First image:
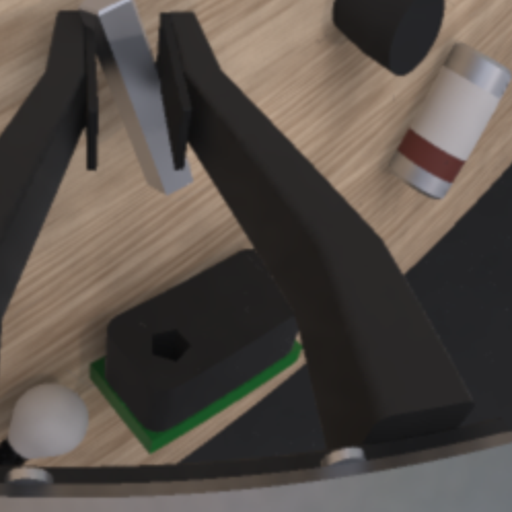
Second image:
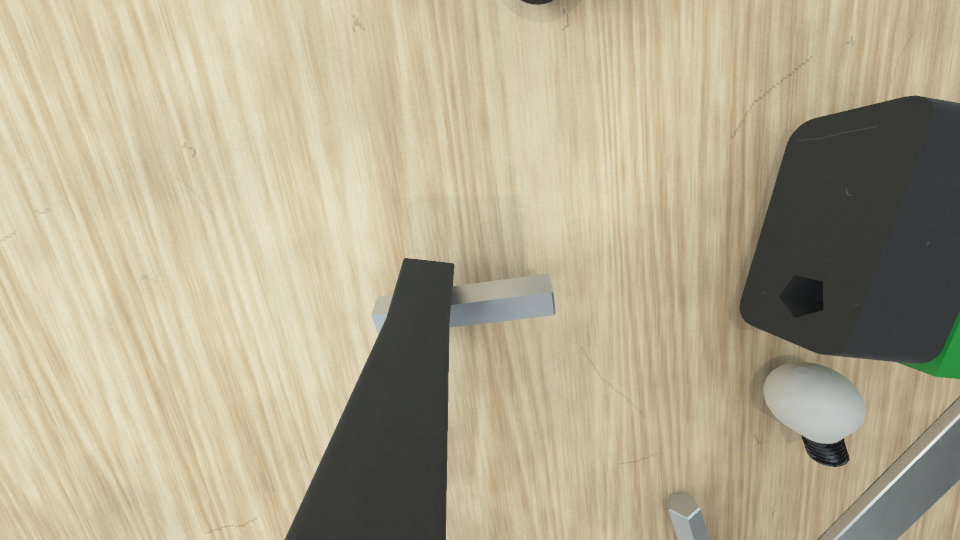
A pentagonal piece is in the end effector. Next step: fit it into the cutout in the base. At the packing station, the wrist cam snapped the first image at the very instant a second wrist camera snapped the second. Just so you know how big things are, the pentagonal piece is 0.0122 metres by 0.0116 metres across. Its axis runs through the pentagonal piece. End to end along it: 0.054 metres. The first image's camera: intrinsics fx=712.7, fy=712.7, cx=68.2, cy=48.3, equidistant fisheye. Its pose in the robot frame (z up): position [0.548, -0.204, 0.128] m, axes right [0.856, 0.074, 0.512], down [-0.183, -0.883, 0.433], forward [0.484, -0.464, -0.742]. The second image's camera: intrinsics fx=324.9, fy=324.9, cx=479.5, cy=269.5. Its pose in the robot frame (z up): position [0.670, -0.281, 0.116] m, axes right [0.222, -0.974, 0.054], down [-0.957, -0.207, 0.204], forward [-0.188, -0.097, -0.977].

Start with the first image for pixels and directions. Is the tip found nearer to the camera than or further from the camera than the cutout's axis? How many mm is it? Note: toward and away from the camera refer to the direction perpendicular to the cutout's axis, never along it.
5.9 mm nearer

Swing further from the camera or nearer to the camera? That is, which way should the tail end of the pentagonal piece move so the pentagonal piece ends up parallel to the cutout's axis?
Further

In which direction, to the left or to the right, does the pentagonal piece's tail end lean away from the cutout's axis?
Left
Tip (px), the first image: [172, 179]
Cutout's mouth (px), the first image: [169, 345]
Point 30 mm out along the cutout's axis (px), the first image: [178, 287]
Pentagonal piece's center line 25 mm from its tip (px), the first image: [145, 103]
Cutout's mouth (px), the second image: [801, 296]
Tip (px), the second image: [552, 294]
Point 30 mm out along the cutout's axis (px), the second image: [711, 285]
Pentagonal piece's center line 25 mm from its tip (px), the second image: [469, 305]
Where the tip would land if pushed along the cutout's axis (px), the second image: [796, 321]
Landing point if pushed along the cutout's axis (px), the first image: [151, 357]

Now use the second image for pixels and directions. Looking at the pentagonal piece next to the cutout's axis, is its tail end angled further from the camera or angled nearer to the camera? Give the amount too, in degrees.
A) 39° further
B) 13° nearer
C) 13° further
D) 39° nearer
C

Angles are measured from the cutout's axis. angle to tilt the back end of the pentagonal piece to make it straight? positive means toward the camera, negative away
+13°

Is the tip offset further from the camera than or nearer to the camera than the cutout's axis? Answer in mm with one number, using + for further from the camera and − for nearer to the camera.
0.9
